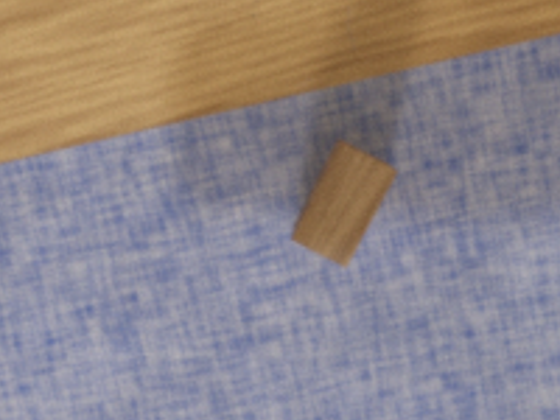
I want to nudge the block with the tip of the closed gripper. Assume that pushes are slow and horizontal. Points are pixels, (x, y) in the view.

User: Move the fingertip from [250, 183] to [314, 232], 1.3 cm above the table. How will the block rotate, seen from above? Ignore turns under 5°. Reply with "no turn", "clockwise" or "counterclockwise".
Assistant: counterclockwise
